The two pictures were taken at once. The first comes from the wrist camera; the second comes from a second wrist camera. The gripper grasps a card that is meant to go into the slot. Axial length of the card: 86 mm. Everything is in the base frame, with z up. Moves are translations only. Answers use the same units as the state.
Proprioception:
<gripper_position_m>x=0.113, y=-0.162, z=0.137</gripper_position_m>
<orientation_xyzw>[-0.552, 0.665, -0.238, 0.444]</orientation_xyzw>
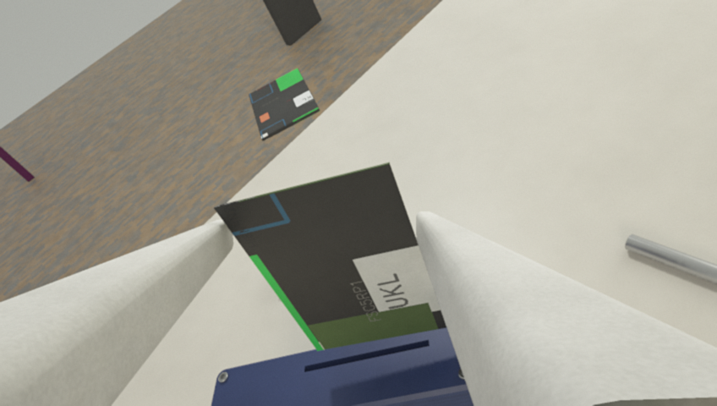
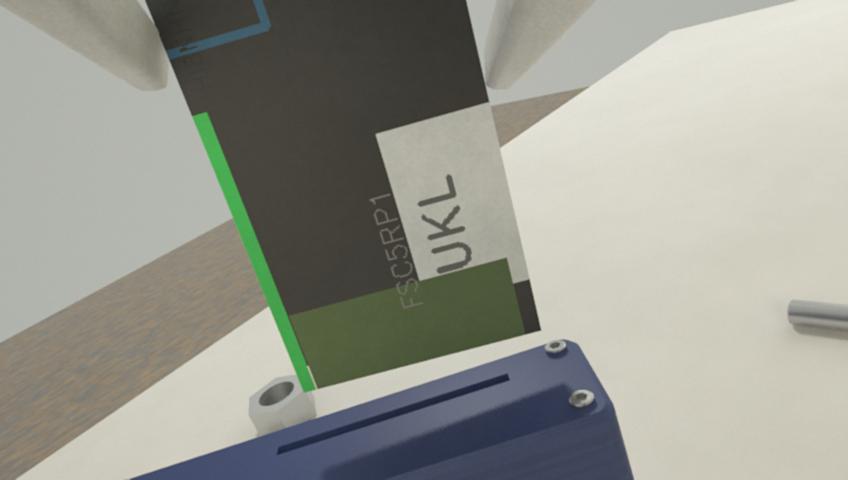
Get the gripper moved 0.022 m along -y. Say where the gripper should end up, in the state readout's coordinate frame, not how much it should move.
x=0.113, y=-0.184, z=0.137

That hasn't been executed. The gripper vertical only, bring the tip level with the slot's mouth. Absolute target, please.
x=0.113, y=-0.162, z=0.126
